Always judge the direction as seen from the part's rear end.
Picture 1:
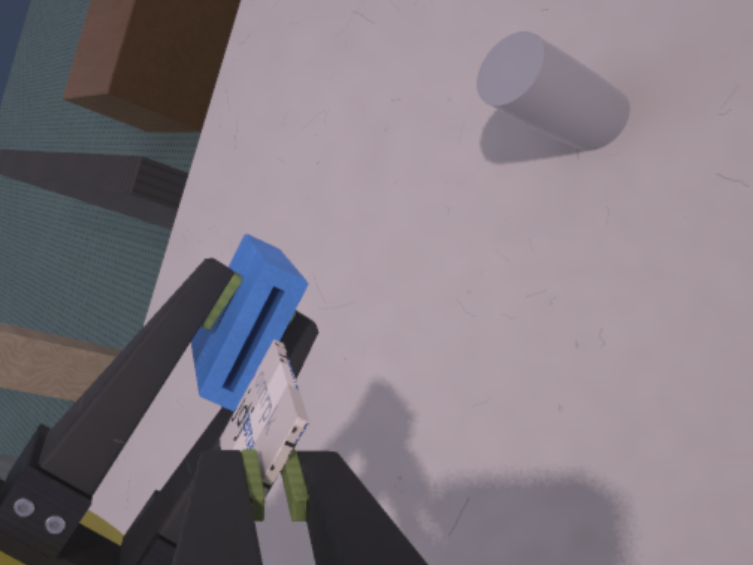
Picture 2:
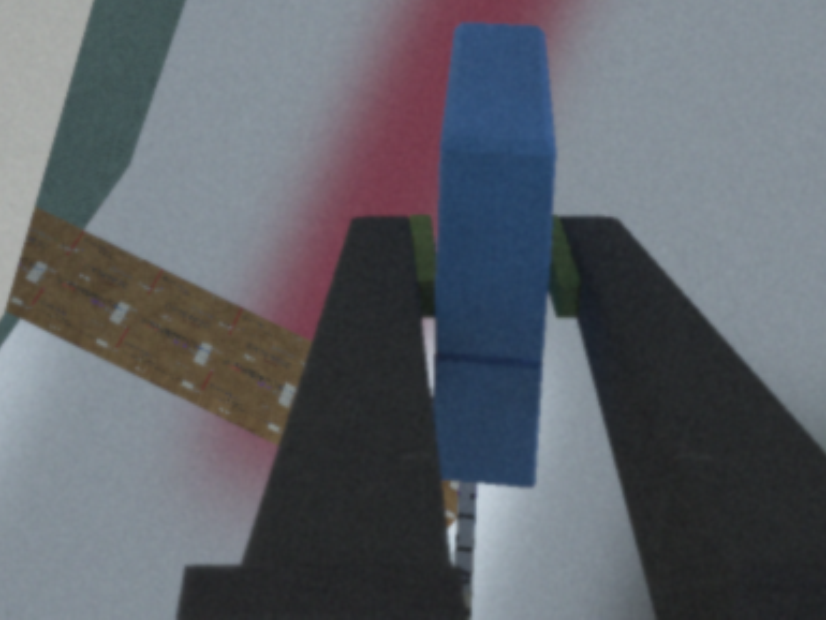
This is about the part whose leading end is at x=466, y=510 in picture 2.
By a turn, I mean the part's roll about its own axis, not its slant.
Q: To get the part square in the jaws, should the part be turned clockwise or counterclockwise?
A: counterclockwise
